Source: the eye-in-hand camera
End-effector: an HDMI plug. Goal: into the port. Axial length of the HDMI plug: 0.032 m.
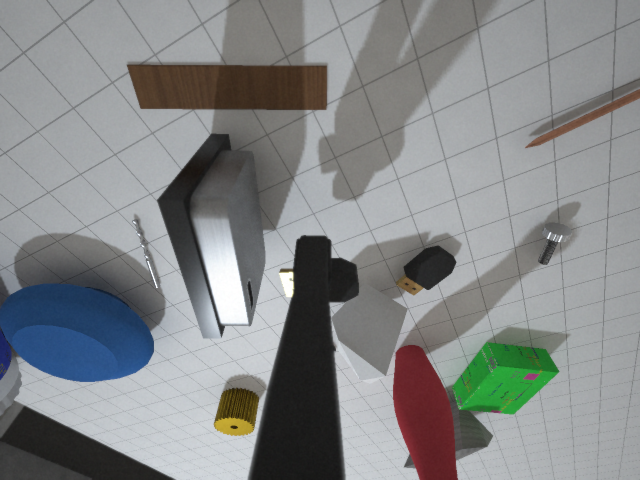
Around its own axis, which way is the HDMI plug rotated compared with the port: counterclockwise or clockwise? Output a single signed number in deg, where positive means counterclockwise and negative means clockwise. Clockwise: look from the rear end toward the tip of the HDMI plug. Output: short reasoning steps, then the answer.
Across its tip, its midline runs from (280, 269) to (287, 292)
Matched to the port, that would run from (280, 269) to (287, 292)
So it's rolled about 0°
So: 0
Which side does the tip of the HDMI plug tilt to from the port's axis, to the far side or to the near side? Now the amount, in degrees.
far side, 12 degrees
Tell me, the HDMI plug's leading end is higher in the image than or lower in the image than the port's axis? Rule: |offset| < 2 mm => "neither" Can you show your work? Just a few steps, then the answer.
Tip at (283, 281), port at (250, 294)
Gap along the axis ≈ 12.9 mm
Pushed straight in, it lands at (254, 281)
Its miss has a component of 13.1 px toward the top of the picture
Scale that way ≈ 2.39 px/mm
Offset = 13.1 / 2.39 = 5.5 mm
So: higher
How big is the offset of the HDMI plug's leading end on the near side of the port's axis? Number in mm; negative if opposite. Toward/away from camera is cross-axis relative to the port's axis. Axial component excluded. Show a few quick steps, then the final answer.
Tip at (283, 281), port at (250, 294)
Gap along the axis ≈ 12.9 mm
Pushed straight in, it lands at (254, 281)
Its miss has a component of 3.0 px to the far side
Scale that way ≈ 0.5 px/mm
Offset = 3.0 / 0.5 = 6.0 mm
So: -6.0
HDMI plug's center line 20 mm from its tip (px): (329, 280)
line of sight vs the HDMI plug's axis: 71 degrees
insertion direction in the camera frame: [-1.00, -0.01, 0.00]
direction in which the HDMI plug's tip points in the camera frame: [-0.98, 0.04, 0.20]
